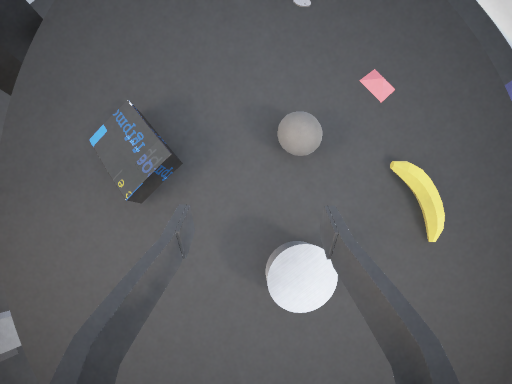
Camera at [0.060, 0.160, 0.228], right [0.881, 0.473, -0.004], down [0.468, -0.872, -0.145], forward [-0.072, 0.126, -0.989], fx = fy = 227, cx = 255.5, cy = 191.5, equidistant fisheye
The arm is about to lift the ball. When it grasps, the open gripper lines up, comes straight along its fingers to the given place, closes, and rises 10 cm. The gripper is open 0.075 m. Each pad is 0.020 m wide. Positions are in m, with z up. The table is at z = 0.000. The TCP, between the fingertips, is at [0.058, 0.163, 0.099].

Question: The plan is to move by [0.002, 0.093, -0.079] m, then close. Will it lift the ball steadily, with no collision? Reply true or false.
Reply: true

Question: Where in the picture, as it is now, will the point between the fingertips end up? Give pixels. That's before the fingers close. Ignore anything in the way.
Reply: [303, 138]

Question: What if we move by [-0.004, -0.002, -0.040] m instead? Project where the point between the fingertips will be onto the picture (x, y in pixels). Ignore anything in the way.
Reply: [251, 220]

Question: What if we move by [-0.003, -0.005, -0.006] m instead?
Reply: [248, 224]

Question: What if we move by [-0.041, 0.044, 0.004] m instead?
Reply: [232, 121]

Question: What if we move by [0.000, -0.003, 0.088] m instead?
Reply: [250, 219]

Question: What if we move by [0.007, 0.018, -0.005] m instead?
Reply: [281, 197]

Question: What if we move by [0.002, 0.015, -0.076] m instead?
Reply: [266, 208]

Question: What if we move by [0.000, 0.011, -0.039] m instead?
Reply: [264, 207]

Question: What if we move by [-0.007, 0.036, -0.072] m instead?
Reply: [269, 182]
